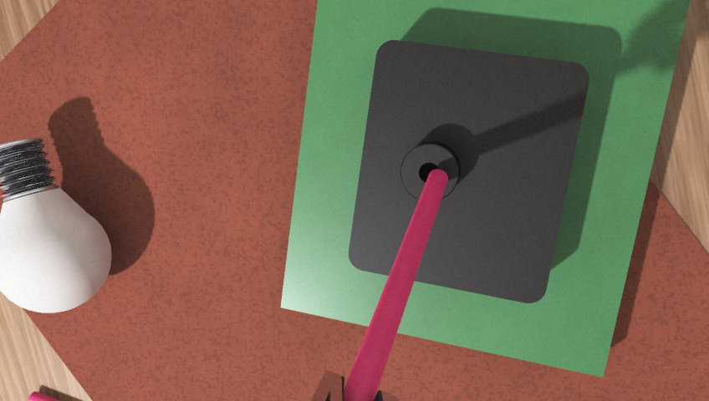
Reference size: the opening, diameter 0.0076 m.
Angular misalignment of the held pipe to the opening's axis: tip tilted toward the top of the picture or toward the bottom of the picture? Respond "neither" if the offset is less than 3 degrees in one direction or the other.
Up
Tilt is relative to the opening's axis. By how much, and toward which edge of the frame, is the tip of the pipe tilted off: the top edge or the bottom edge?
21.1° toward the top edge
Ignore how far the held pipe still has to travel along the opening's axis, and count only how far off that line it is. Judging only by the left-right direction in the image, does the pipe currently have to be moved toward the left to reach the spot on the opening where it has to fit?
Yes
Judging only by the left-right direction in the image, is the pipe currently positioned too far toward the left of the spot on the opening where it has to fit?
No
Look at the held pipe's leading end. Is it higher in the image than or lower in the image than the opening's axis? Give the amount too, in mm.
Lower, 1.3 mm
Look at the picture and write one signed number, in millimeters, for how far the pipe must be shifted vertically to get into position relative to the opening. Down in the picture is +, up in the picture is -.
-1.3 mm
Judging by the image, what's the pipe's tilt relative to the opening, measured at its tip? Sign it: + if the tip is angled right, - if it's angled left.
4.9°
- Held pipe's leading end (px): (438, 177)
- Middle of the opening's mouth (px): (429, 172)
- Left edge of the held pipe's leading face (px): (428, 177)
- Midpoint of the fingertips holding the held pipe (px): (354, 398)
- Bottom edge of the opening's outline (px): (429, 183)
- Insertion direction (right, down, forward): [0.22, -0.15, 0.96]
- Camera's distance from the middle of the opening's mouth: 22.2 cm
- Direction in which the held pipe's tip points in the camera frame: [0.28, -0.49, 0.82]
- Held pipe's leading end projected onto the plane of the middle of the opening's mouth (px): (439, 176)
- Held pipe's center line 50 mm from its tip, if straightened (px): (423, 199)
